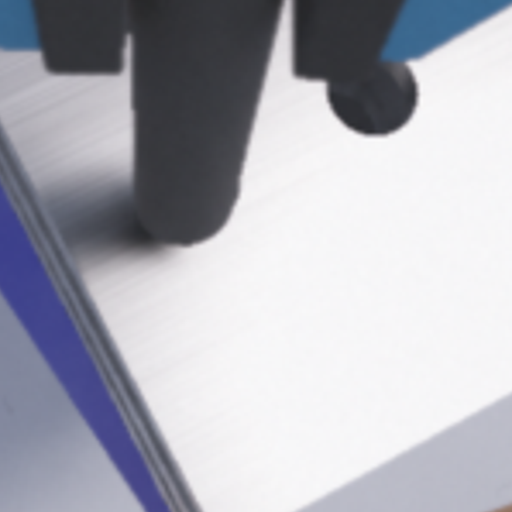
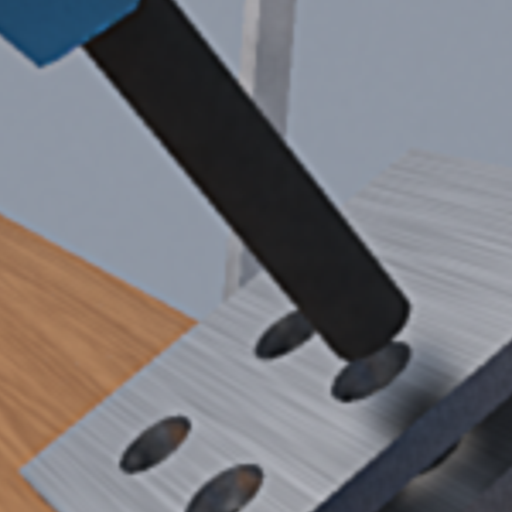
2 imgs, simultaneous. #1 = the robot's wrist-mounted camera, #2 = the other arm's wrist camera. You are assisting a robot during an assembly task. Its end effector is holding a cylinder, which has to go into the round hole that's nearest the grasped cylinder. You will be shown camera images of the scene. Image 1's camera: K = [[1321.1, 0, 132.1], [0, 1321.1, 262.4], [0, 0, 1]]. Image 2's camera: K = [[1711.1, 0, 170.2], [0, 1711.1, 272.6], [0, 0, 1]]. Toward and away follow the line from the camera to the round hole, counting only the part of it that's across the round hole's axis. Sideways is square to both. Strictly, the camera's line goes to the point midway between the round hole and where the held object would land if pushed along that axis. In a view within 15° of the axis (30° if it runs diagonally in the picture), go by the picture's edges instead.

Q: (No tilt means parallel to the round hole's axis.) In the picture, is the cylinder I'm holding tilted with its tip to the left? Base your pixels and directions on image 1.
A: No
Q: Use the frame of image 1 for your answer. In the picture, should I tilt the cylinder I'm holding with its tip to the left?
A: Yes
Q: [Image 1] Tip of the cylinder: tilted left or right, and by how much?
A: Right by 7°
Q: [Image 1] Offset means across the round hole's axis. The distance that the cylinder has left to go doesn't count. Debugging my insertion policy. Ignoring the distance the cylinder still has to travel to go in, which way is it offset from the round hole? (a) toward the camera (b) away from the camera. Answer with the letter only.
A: a
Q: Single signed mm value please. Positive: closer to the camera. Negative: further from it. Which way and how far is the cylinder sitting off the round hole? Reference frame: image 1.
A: 4.4
